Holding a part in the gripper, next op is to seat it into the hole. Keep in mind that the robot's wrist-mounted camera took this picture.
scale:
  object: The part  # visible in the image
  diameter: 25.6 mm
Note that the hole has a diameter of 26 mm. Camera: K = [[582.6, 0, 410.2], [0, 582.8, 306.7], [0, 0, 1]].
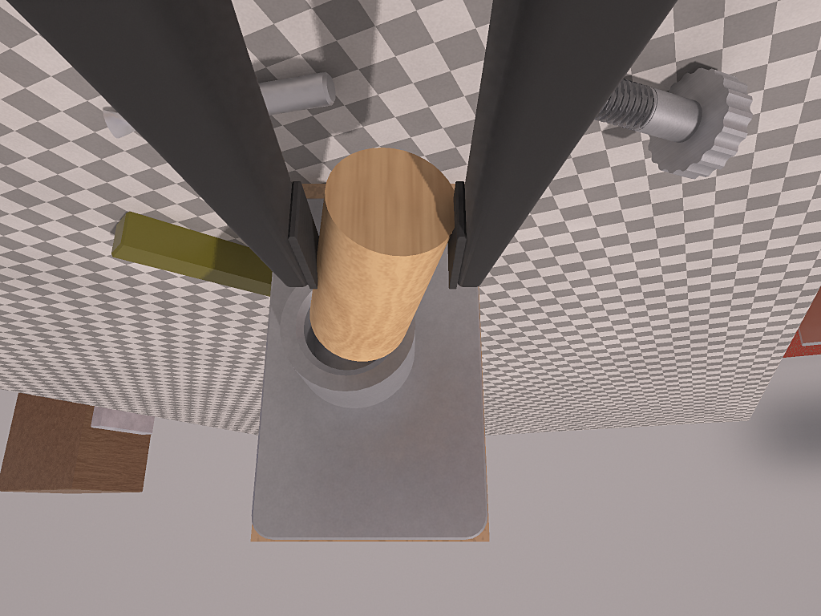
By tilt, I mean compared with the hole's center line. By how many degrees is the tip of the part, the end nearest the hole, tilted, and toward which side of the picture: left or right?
14° to the left
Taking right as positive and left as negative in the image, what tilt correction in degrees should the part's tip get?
14°
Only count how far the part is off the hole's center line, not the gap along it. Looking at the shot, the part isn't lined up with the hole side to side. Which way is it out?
Right
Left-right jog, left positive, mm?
3.8 mm
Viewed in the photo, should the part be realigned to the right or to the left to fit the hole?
Left
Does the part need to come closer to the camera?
No.
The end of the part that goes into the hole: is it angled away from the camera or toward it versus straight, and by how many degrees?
Toward the camera, 5°
